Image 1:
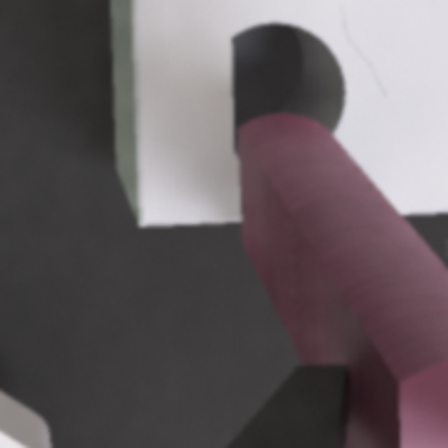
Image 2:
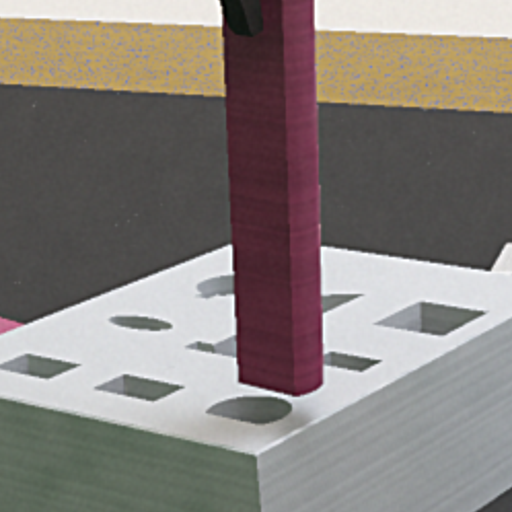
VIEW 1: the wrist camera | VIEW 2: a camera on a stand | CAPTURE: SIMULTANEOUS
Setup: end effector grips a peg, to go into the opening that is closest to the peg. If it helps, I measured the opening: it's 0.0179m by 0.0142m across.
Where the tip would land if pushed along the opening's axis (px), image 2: (284, 419)
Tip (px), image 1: (280, 183)
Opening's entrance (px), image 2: (248, 410)
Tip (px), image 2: (281, 382)
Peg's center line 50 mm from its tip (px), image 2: (272, 140)
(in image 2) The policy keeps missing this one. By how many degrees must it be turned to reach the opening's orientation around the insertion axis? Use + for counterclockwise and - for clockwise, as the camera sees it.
-1.6°
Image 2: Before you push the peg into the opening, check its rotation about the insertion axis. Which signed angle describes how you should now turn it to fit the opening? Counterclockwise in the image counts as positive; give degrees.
-1.6°
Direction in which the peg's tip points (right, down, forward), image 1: [-0.21, -0.25, 0.95]
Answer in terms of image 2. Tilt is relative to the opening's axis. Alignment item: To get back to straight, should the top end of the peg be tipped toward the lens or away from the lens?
The top end should be tipped 1.9° away from the lens.
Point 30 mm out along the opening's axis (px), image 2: (236, 271)
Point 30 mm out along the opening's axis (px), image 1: (314, 131)
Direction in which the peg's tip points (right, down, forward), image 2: [-0.01, 0.93, 0.36]
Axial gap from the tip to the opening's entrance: 8 mm
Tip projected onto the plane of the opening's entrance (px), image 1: (271, 172)
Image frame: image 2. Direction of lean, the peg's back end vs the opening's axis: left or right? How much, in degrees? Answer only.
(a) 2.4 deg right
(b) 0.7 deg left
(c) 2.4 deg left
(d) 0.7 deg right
a
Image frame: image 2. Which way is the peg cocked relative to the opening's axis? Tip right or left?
Left
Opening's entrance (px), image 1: (274, 94)
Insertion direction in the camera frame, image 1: [-0.20, -0.20, 0.96]
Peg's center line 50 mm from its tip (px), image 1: (357, 301)
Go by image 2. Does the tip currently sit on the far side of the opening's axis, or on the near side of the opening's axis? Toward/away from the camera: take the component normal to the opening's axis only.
Near side
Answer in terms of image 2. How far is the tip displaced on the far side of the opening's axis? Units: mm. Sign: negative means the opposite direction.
-7
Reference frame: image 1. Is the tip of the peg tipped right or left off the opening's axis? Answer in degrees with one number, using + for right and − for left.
-0.1
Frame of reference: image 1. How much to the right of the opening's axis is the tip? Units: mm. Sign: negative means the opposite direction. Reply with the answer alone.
-1
